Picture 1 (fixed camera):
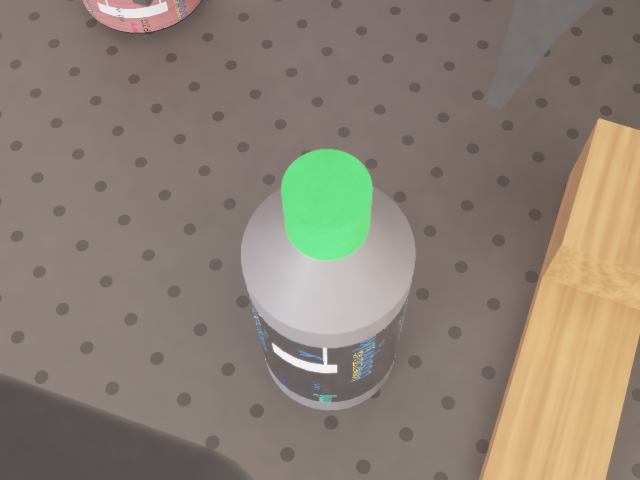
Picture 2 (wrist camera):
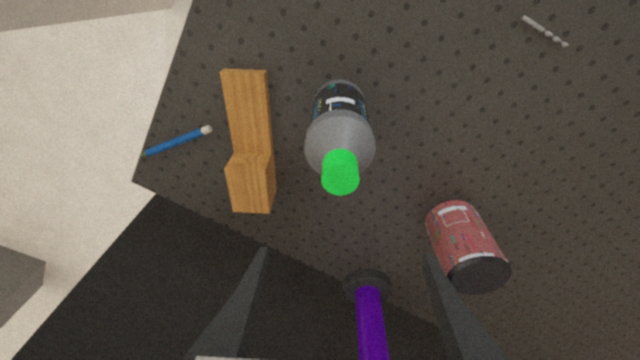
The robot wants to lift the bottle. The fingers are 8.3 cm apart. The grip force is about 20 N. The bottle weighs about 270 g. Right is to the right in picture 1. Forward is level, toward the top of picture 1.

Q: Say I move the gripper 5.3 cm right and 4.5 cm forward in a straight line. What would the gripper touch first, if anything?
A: Nothing
